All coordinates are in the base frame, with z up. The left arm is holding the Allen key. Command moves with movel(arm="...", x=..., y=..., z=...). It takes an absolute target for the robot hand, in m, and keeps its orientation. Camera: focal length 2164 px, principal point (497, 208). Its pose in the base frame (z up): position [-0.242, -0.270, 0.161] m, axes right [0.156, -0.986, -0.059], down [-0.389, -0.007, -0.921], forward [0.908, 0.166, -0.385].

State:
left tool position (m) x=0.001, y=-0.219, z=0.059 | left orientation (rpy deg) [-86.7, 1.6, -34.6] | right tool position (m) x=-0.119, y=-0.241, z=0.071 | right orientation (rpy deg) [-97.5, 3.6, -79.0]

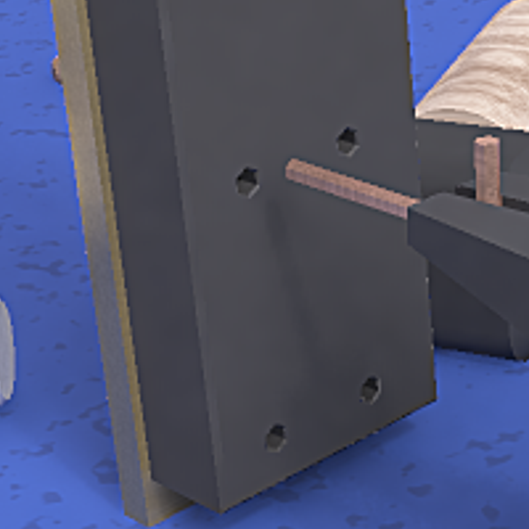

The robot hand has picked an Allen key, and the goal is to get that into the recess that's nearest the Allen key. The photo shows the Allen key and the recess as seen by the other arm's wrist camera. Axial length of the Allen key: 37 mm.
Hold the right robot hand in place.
movel(arm="right", x=-0.119, y=-0.241, z=0.071)
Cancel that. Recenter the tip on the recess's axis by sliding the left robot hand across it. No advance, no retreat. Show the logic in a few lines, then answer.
Now at x=0.001, y=-0.219, z=0.059
Move by x=-0.002, y=0.001, z=-0.003
x: 0.001 - 0.002 = -0.001
y: -0.219 + 0.001 = -0.218
z: 0.059 - 0.003 = 0.056
Answer: movel(arm="left", x=-0.001, y=-0.218, z=0.056)
